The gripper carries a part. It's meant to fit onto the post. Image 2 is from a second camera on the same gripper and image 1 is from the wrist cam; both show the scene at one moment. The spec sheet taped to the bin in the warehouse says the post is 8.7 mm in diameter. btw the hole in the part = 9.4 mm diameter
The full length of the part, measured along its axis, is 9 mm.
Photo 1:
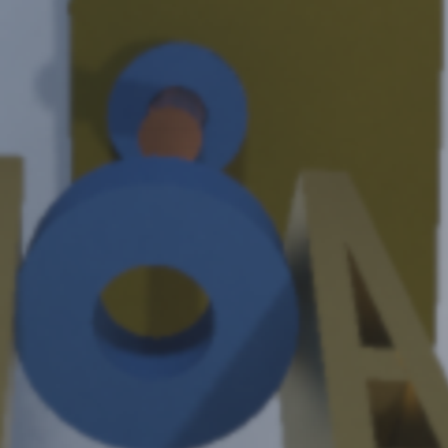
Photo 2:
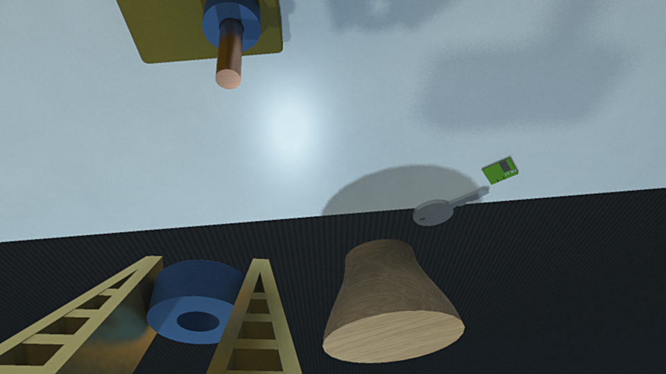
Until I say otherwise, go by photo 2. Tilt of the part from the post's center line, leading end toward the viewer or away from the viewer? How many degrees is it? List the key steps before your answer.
If it were straight, the part would be seen about 64° from end-on
It's seen about 58° from end-on
Its tail end leans 64 - 58 = 6° toward the viewer, so its leading end points away from the viewer
=> Away, 6°
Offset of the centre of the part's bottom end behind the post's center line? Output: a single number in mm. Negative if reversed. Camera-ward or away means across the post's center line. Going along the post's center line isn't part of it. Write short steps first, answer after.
Leading end at (203, 285), post at (228, 79)
Gap along the axis ≈ 78.9 mm
Pushed straight on, it lands at (221, 73)
Its miss has a component of 5.1 px toward the viewer
Scale that way ≈ 2.31 px/mm
Offset = 5.1 / 2.31 = 2.2 mm
=> -2.2
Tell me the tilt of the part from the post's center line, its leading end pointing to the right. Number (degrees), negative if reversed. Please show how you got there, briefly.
Leading end at (203, 285)
10 mm back along its center line: (197, 324)
If it were straight, that would be at (200, 326)
The difference has a component of 2.8 px to the left
At about 4.63 px/mm, that's 2.8 / 4.63 = 0.6 mm
Its tail end leans asin(0.6 / 10) = 3° that way, so its leading end points to the right
=> 3
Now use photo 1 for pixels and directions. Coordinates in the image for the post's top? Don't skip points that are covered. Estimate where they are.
(169, 138)
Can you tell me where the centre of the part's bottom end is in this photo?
(155, 283)
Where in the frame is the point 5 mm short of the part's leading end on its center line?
(154, 303)
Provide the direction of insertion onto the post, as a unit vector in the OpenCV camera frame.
[0.13, -0.15, 0.98]
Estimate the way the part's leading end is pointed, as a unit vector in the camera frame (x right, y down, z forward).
[0.09, -0.26, 0.96]
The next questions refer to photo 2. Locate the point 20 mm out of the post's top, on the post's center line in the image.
(225, 120)
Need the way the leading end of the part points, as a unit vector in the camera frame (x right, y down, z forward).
[-0.05, -0.72, 0.69]
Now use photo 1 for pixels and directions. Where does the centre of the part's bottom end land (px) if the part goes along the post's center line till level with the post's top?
(182, 158)
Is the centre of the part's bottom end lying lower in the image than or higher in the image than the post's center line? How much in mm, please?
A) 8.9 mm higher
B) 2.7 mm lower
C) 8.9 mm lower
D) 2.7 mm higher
B
